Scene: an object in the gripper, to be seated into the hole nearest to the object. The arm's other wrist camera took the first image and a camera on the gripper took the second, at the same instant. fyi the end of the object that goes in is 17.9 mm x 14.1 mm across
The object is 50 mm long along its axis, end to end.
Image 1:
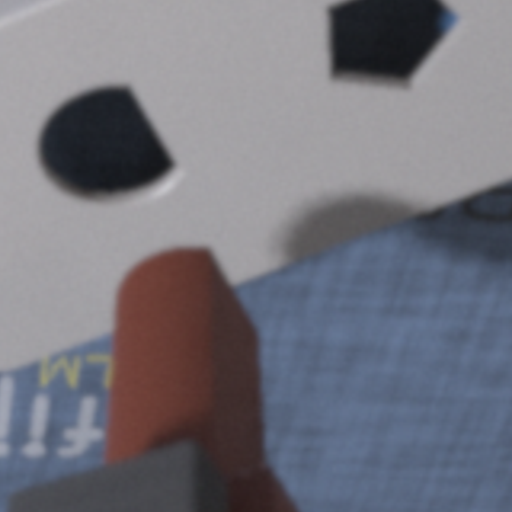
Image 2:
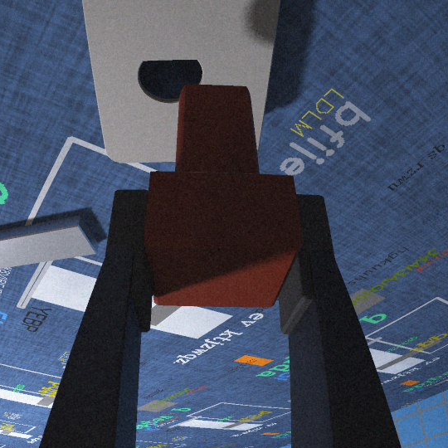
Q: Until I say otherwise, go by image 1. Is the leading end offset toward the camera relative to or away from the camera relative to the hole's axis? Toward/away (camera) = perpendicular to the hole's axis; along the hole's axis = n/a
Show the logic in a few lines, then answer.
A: Image 1: leading end at (193, 301), hole at (116, 147)
Image 2: leading end at (215, 100), hole at (170, 76)
Let g be the gap along the axis, d the offset away from image 1's camera, and s the offset to the right in image 1
s ≈ 6.8 mm
In image 1 it looks 18.3 mm out along the axis: 0.64 g + 0.77 d - 0.03 s = 18.3
In image 2 it looks 11.0 mm across the axis (right is positive): 0.95 d + 0.32 s = 11.0
Solving: g = 17.7 mm, d = 9.3 mm
So: Away
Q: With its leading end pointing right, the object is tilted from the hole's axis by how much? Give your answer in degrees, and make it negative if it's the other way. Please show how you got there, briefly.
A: Leading end at (193, 301)
10 mm back along its center line: (193, 369)
If it were straight, that would be at (203, 370)
The difference has a component of 9.8 px left
At about 9.32 px/mm, that's 9.8 / 9.32 = 1.1 mm
Its back end leans asin(1.1 / 10) = 6° that way, so its leading end points right
So: 6
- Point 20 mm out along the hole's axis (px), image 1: (127, 266)
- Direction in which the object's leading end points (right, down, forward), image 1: [0.00, -0.56, 0.83]
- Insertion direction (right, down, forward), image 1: [-0.11, -0.57, 0.81]
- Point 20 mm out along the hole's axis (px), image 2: (171, 117)
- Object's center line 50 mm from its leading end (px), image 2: (219, 281)
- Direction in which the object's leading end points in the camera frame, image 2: [0.03, -0.85, 0.53]
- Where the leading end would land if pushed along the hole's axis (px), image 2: (209, 65)
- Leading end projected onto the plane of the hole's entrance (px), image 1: (178, 197)
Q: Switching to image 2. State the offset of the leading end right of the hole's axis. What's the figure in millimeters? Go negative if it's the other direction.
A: 11.3
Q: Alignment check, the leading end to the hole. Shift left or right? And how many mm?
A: Left, 11.3 mm
